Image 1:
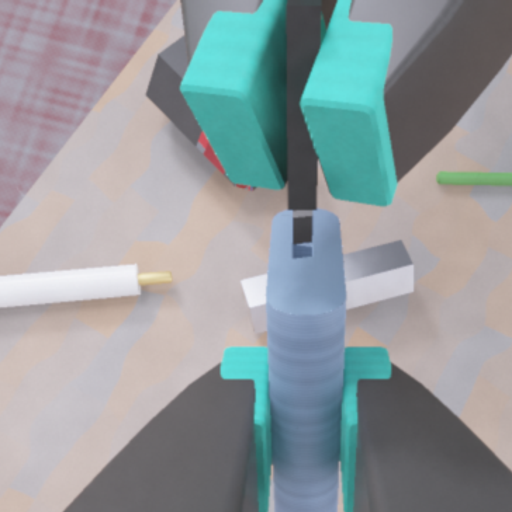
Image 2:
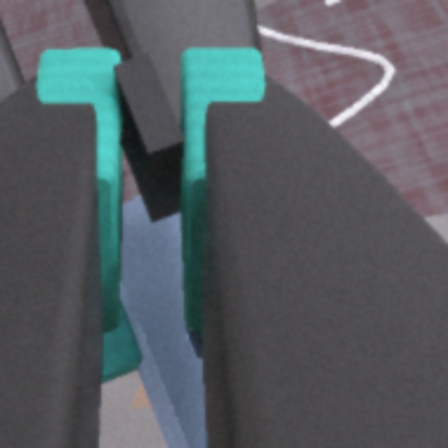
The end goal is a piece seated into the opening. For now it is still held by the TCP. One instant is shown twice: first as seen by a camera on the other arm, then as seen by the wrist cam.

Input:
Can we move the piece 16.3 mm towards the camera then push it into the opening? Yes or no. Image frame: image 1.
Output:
No. That move goes the wrong way. Shift the piece 16.3 mm away from the camera. Then guide it straight in.
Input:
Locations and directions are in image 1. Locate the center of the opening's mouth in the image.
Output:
(302, 250)
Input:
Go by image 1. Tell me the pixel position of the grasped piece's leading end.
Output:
(303, 237)
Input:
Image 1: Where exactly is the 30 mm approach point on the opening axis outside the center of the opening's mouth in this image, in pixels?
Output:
(302, 59)
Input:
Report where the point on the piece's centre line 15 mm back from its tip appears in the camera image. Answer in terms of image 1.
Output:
(303, 129)
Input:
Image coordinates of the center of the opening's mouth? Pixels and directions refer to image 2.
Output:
(202, 337)
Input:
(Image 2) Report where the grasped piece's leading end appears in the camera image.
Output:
(152, 195)
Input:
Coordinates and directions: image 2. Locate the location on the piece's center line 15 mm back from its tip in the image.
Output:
(150, 153)
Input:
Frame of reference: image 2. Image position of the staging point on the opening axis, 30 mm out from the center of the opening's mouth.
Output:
(214, 281)
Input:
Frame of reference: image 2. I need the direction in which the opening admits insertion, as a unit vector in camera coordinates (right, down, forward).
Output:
[0.01, 0.39, 0.92]
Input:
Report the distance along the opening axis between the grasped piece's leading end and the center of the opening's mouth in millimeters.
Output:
10.4 mm
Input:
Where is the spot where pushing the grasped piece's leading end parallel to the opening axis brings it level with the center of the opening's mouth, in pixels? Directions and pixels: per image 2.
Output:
(152, 220)
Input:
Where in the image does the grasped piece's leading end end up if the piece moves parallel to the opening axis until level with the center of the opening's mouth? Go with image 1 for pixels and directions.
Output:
(303, 301)
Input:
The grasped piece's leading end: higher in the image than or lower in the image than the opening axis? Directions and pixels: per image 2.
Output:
higher
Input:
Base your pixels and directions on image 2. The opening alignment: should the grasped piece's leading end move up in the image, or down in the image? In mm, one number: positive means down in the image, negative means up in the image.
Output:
15.0
